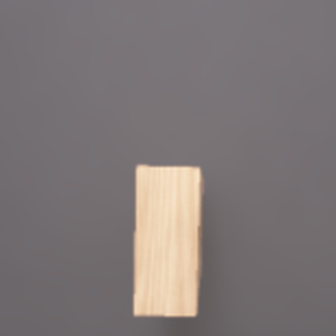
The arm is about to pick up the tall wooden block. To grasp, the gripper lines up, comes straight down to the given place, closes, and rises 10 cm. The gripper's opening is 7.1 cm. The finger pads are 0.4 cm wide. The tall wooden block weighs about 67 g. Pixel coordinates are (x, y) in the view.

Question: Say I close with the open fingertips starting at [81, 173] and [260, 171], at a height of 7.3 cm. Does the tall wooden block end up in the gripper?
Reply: Yes.
